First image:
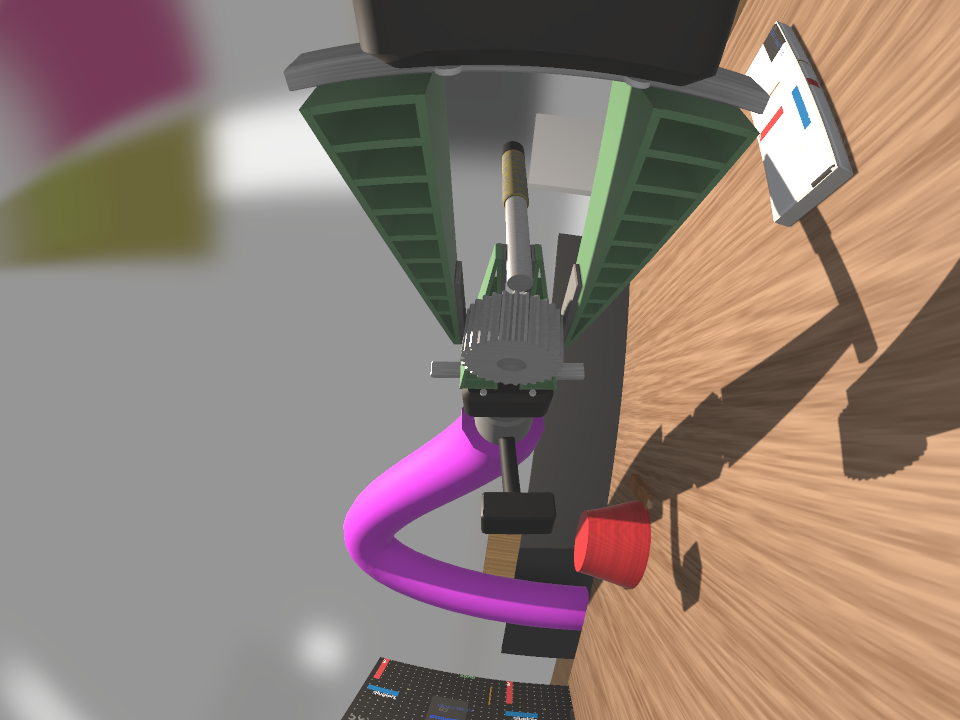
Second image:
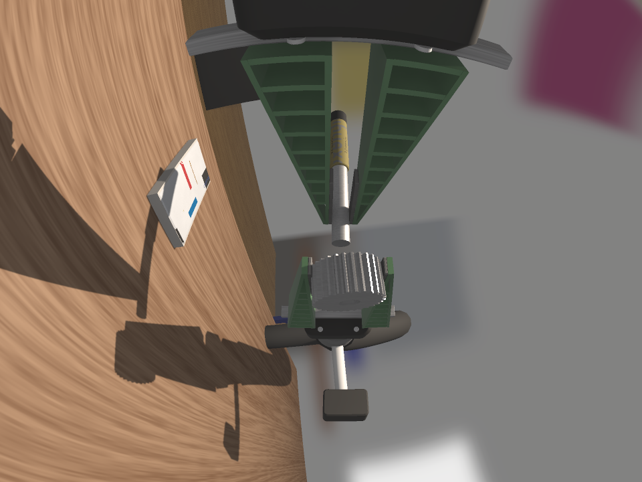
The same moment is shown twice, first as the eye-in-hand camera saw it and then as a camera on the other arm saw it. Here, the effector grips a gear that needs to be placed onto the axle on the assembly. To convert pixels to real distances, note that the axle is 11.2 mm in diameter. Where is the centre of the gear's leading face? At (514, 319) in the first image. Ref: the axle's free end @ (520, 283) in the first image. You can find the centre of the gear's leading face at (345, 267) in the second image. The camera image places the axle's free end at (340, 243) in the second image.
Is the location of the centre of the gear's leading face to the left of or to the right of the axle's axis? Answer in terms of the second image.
Right
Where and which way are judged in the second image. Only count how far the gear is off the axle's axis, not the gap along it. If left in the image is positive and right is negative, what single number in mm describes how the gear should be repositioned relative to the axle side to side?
+2.7 mm
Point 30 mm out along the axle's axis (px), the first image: (522, 341)
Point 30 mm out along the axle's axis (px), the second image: (341, 292)
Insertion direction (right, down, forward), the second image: [0.01, -0.91, 0.41]
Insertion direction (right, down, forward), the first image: [0.01, -0.85, 0.52]
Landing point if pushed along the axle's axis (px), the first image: (513, 289)
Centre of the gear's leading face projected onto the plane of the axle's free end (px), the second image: (345, 240)
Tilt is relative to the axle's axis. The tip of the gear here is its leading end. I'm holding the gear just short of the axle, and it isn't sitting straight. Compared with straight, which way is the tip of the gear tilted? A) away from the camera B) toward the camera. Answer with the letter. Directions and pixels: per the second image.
A
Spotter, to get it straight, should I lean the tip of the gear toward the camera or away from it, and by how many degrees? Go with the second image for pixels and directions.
Toward the camera, 4°
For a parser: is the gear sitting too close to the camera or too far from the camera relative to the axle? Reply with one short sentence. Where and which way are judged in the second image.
It is too close to the camera.
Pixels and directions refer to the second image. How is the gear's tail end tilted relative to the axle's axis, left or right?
Right
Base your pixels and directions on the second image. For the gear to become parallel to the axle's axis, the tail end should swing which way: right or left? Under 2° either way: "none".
Left
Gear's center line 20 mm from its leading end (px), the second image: (349, 301)
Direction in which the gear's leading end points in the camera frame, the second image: [-0.07, -0.87, 0.48]
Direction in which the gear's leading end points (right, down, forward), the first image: [0.09, -0.89, 0.44]
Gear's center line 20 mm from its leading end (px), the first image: (511, 362)
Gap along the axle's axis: 16.5 mm
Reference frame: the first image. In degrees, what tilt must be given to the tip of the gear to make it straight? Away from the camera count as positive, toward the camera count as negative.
+4°
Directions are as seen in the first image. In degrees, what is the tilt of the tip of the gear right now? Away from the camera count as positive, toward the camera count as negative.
-4°
